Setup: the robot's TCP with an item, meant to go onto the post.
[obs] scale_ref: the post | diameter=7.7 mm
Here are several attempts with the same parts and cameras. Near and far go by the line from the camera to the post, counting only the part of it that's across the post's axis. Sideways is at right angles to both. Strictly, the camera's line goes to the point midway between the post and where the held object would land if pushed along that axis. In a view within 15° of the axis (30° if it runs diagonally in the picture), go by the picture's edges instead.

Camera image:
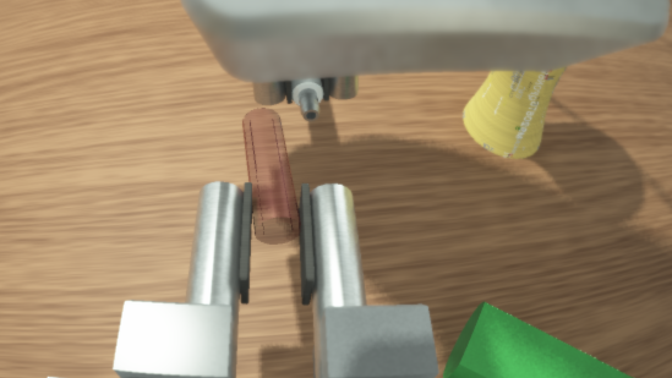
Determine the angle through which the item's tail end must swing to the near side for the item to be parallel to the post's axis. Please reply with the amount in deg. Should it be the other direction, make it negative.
+2
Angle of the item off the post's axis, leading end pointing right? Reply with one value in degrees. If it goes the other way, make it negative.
-4
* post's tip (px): (311, 115)

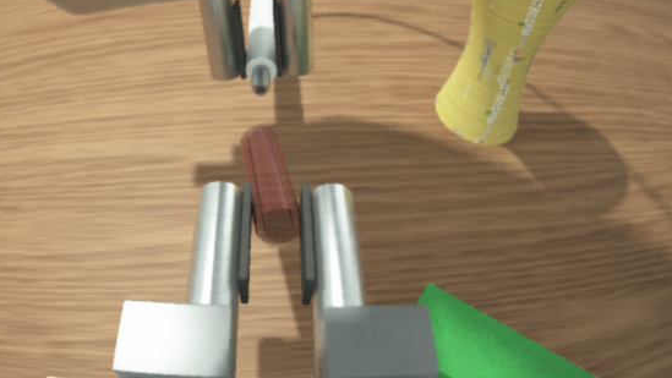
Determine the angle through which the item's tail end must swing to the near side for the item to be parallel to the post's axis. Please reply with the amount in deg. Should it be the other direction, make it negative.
-12
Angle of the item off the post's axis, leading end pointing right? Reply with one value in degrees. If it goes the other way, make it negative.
-8
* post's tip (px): (260, 89)

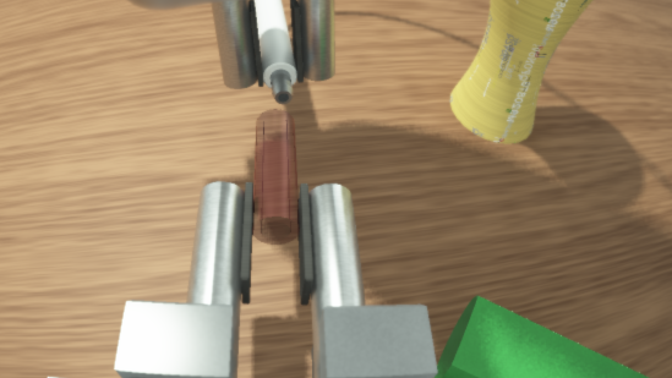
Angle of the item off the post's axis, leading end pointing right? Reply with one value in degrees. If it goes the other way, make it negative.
+4
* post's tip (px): (283, 97)

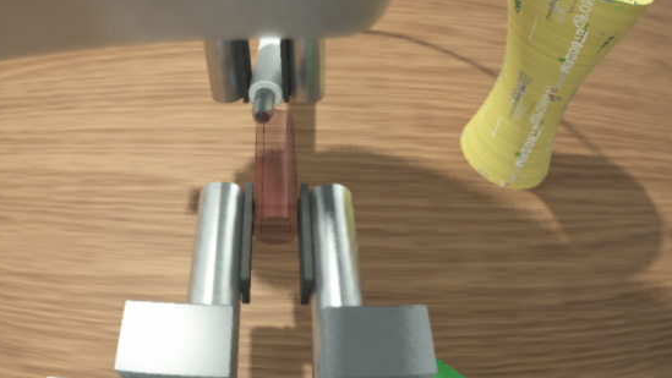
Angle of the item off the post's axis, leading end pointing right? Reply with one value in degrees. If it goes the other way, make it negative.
-6
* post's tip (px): (261, 117)

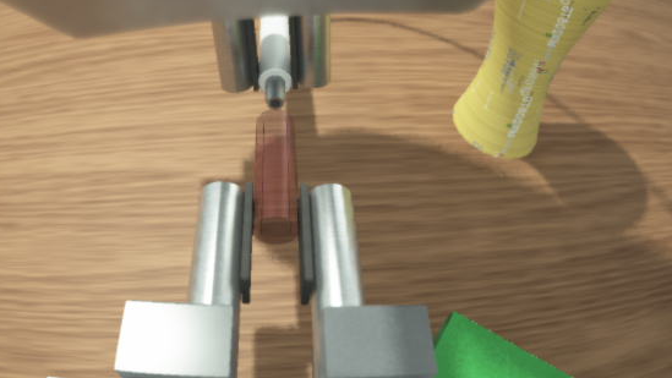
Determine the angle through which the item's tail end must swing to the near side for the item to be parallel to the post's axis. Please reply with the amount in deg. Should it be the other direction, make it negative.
0
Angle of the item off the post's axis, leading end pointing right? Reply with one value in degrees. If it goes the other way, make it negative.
0
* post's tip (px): (275, 103)

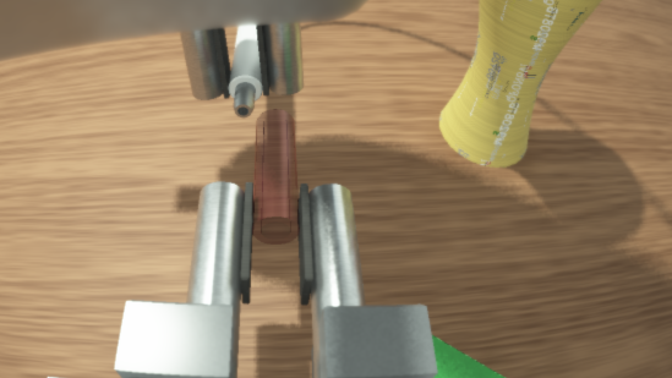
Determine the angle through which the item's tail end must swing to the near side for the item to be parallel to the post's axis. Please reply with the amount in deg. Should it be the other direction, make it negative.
0
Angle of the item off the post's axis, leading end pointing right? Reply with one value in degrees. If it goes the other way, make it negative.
-1
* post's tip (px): (243, 111)

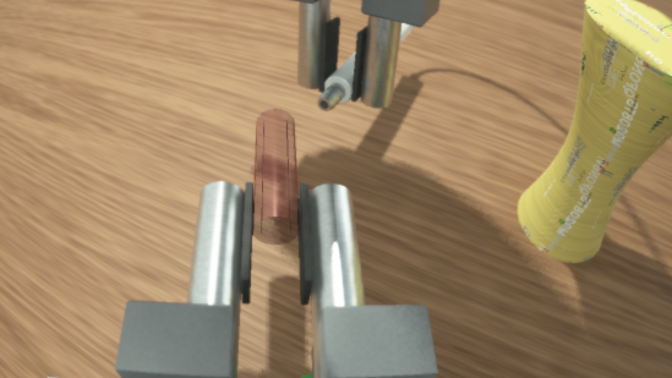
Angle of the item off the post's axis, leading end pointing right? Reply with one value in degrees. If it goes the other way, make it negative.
-28
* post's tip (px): (324, 104)

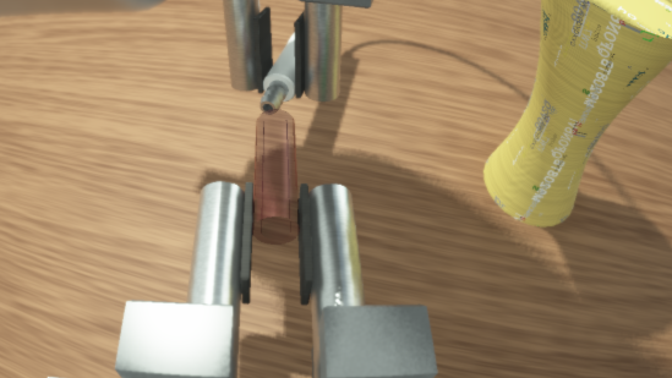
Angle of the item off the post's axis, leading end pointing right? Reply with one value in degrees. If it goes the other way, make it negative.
-17
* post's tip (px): (267, 108)
